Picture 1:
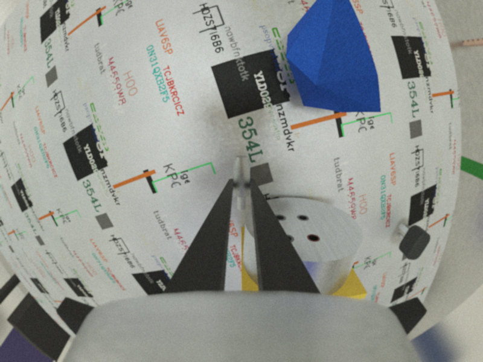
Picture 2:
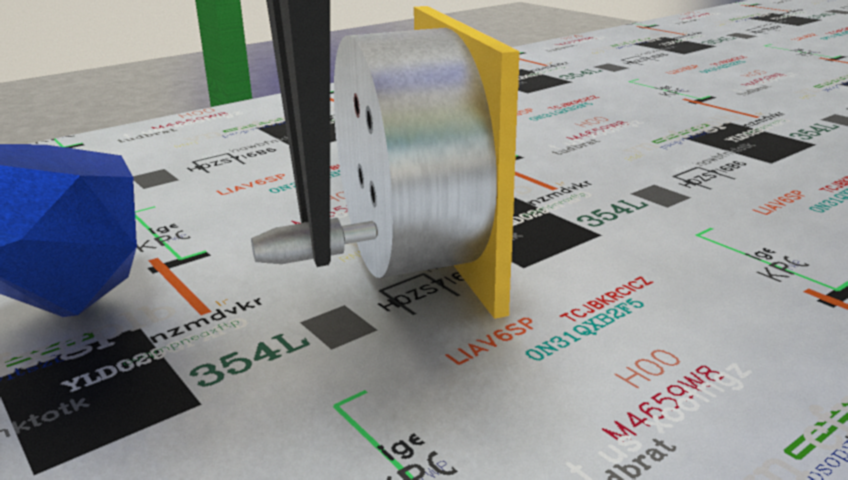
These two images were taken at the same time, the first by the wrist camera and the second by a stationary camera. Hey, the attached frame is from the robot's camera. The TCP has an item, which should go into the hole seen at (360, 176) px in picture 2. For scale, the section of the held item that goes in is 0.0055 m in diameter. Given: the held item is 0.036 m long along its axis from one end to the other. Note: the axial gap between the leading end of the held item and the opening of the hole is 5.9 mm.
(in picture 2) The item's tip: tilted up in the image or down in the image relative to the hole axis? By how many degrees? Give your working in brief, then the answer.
Tip at (376, 229)
30 mm back along its center line: (274, 246)
If it were straight, that would be at (273, 245)
The difference has a component of 1.4 px down in the image
At about 3.54 px/mm, that's 1.4 / 3.54 = 0.4 mm
Its rear end leans asin(0.4 / 30) = 1° that way, so its tip points up in the image
Final answer: 1 deg up
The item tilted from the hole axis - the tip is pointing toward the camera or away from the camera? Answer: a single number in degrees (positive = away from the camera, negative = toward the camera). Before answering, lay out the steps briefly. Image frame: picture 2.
If it were straight, the item would be seen about 78° from end-on
It's seen about 76° from end-on
Its rear end leans 78 - 76 = 2° toward the camera, so its tip points away from the camera
Final answer: 2
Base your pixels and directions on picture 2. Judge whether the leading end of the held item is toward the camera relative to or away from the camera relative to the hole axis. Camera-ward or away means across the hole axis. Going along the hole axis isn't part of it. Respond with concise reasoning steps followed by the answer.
Picture 2: tip at (376, 229), hole at (360, 176)
Picture 1: tip at (241, 209), hole at (302, 217)
Let g be the gap along the axis, d the offset away from picture 2's camera, and s the offset downward in picture 2
s ≈ 17.4 mm
In picture 2 it looks -2.3 mm out along the axis: 0.98 g + 0.2 d - 0.01 s = -2.3
In picture 1 it looks -40.7 mm across the axis (right is positive): 0.71 d - 0.7 s = -40.7
Solving: g = 6.0 mm, d = -40.2 mm
Final answer: toward
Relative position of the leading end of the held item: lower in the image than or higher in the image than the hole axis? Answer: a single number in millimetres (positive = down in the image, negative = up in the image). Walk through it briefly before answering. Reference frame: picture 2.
Tip at (376, 229), hole at (360, 176)
Gap along the axis ≈ 5.9 mm
Pushed straight in, it lands at (395, 226)
Its miss has a component of 54.4 px down in the image
Scale that way ≈ 3.13 px/mm
Offset = 54.4 / 3.13 = 17.4 mm
Final answer: 17.4
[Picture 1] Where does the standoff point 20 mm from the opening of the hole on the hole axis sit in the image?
(307, 191)
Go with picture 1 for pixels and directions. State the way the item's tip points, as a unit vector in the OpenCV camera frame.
[0.00, 0.94, 0.34]
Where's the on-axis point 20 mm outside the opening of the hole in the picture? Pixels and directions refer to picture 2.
(303, 183)
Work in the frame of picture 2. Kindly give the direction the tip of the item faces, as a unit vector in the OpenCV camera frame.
[0.94, -0.17, 0.30]
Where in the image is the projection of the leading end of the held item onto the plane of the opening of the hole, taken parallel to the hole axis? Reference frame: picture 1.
(241, 216)
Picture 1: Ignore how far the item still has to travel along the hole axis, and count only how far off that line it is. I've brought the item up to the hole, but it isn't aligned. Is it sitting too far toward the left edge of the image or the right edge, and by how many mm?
The left edge, 42.6 mm
